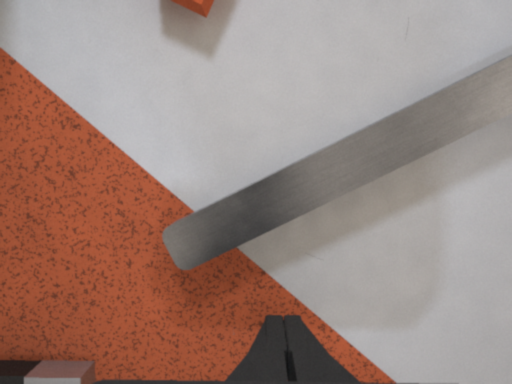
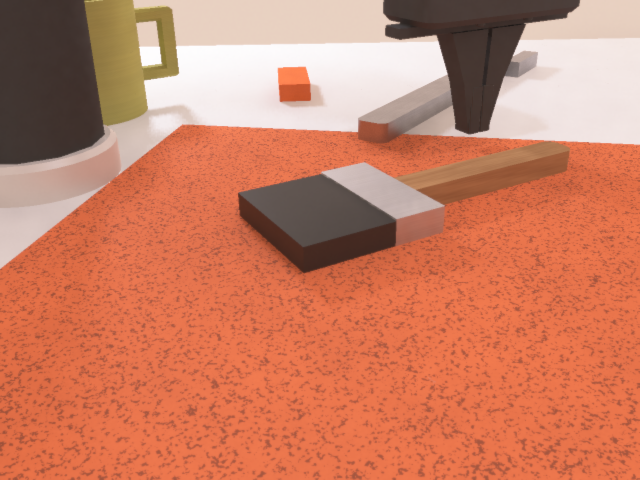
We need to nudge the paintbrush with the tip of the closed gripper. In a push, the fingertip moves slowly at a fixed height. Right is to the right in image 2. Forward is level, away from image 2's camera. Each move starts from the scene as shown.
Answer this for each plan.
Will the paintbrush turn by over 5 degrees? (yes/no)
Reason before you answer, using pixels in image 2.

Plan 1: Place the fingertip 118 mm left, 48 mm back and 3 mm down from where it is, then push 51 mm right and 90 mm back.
Center of mass: (392, 197)
Path: (272, 165) to (380, 238)
Looking along the push, its line passes 29 mm right of the center of mass.
Pushing on the right turns it counterclockwise.
Answer: yes

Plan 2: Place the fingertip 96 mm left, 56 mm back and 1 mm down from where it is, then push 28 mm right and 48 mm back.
Center of mass: (392, 197)
Path: (313, 166) to (371, 202)
Looking along the push, its line passes 14 mm right of the center of mass.
Pushing on the right turns it counterclockwise.
Answer: yes

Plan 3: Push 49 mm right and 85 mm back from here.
Center of mass: (392, 197)
Path: (471, 129) to (606, 181)
Looking along the push, its line passes 97 mm left of the center of mass.
Pushing on the left turns it clockwise.
Answer: yes

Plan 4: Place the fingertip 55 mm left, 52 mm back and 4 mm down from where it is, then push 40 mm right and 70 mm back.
Center of mass: (392, 197)
Path: (389, 168) to (494, 223)
Looking along the push, its line passes 24 mm left of the center of mass.
Pushing on the left turns it clockwise.
Answer: yes

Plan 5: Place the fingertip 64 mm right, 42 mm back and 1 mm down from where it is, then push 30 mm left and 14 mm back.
Center of mass: (392, 197)
Path: (603, 152) to (556, 162)
Looking along the push, its line passes 3 mm left of the center of mass.
That leaves almost no lever to turn it.
Answer: no
